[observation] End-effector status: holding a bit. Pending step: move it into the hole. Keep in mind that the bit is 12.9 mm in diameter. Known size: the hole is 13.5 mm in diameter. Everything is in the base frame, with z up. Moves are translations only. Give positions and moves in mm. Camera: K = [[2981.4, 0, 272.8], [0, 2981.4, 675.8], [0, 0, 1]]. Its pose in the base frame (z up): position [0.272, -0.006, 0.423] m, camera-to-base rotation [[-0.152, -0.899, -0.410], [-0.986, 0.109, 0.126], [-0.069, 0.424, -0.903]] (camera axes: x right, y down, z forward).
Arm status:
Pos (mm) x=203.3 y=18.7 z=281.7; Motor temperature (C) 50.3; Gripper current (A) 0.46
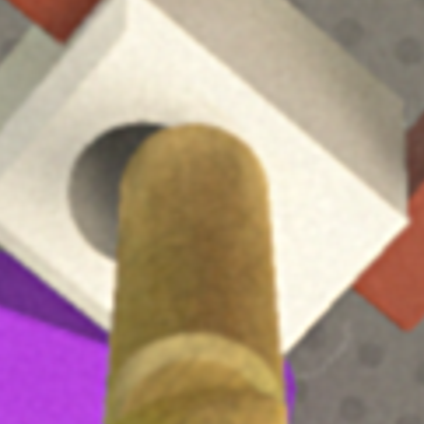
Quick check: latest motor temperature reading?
50.3 C
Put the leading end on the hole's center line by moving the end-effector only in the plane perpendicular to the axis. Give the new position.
x=203.4 y=23.2 z=281.9
